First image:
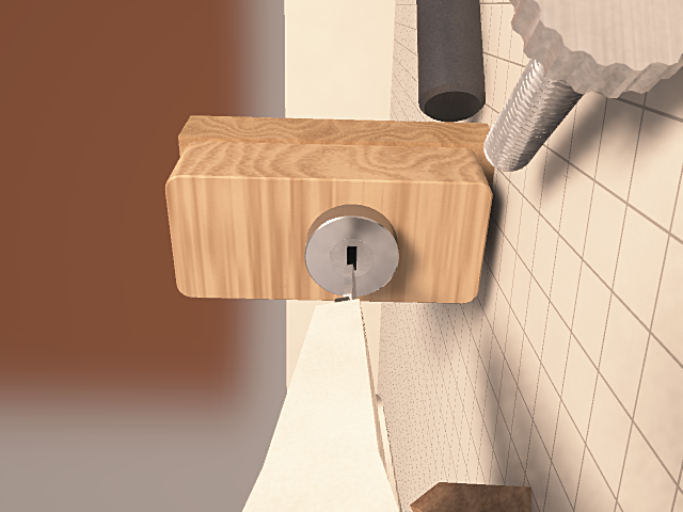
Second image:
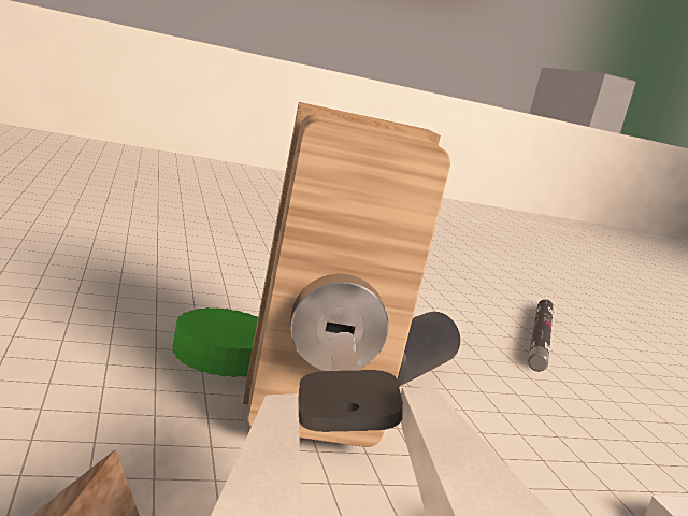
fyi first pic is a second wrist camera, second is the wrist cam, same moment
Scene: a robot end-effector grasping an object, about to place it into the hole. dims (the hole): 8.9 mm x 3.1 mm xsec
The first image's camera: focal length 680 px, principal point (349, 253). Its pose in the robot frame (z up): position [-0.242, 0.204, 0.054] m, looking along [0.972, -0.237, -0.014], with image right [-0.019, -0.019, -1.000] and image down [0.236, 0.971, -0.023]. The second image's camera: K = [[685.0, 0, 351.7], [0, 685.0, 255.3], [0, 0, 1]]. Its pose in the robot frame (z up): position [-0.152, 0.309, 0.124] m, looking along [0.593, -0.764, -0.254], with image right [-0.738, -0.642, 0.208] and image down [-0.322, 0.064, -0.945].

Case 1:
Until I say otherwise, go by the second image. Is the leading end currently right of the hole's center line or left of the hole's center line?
right
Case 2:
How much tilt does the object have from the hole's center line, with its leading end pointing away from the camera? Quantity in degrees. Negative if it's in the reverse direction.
1
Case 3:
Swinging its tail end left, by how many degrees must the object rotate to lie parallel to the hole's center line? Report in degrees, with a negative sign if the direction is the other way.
-2
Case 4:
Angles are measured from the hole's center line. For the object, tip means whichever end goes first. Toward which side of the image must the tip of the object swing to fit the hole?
Left
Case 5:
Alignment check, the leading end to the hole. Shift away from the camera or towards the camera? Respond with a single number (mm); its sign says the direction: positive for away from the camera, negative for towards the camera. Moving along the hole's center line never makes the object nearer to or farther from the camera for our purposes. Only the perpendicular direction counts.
0.4
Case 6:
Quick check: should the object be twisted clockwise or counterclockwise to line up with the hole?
clockwise
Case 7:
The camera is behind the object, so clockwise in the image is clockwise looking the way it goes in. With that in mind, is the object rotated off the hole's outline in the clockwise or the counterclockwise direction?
It's rotated off in the counterclockwise direction.
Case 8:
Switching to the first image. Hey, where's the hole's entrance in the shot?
(351, 258)
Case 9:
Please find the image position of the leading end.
(349, 267)
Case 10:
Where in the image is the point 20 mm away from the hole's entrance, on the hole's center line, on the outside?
(352, 293)
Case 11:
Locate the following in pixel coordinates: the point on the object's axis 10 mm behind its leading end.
(349, 287)
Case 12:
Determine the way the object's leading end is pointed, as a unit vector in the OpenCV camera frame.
[0.00, -0.54, 0.84]
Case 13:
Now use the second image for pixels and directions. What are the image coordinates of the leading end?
(344, 335)
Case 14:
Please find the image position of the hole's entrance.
(340, 328)
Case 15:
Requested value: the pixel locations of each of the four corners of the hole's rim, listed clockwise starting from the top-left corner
(326, 321), (355, 326), (353, 336), (324, 331)
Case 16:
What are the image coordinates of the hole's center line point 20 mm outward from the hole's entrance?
(345, 356)
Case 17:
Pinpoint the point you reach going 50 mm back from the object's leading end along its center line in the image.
(351, 422)
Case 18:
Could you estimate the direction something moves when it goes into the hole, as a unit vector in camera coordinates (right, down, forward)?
[-0.08, -0.28, 0.96]
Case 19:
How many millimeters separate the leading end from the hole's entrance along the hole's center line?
6.9 mm
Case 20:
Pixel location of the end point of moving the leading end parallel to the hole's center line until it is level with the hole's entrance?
(342, 327)
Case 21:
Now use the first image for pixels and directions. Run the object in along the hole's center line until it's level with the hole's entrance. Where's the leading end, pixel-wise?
(349, 256)
